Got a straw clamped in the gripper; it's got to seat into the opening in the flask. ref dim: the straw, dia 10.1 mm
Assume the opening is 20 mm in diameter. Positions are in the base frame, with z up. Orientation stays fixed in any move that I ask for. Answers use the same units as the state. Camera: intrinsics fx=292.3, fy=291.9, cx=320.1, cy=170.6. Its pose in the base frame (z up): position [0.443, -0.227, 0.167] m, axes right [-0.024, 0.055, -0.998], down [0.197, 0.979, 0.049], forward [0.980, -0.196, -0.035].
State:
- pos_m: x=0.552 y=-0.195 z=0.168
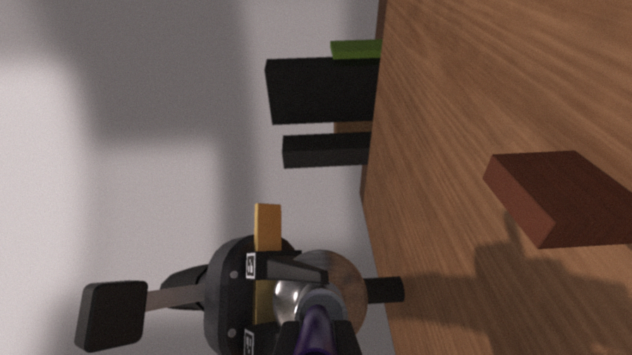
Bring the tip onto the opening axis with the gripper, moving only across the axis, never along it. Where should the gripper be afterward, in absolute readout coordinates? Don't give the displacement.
x=0.552 y=-0.193 z=0.166
